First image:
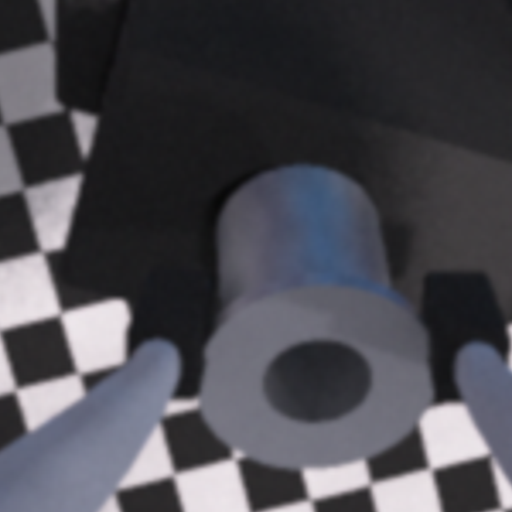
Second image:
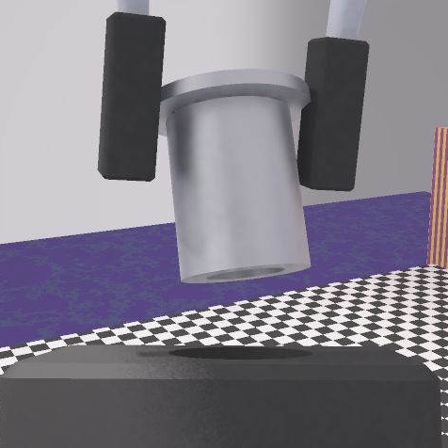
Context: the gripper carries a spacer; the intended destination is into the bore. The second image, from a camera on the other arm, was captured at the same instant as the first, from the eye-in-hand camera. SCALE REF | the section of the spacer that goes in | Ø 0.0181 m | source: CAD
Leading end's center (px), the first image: (297,234)
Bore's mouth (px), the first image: (285,245)
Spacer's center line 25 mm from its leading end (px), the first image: (317,380)
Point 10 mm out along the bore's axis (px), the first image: (283,289)
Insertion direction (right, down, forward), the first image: [0.01, -0.56, 0.83]
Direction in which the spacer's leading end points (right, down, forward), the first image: [-0.08, -0.65, 0.76]
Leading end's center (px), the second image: (246,273)
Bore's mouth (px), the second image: (240,352)
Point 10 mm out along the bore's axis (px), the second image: (240,284)
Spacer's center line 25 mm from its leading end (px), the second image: (226,103)
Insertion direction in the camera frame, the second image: [0.00, 0.99, -0.13]
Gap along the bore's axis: 11.4 mm
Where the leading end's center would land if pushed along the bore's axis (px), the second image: (245,357)
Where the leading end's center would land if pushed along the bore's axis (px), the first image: (299,185)
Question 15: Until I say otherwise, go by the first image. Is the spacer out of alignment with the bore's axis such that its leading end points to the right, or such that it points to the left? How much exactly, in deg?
Left, 6°
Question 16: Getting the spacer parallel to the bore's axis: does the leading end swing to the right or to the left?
Right
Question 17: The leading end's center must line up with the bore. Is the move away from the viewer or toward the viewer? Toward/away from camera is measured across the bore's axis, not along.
Away
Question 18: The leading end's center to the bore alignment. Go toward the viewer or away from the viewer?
Away
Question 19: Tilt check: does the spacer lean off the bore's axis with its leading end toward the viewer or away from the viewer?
Toward
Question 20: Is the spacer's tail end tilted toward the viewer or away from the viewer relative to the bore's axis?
Away
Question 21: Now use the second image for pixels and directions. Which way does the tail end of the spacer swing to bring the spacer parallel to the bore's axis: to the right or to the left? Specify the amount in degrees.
Right, 7°
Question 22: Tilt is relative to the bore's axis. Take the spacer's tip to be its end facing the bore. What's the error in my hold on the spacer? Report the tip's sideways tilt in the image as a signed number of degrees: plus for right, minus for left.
7°
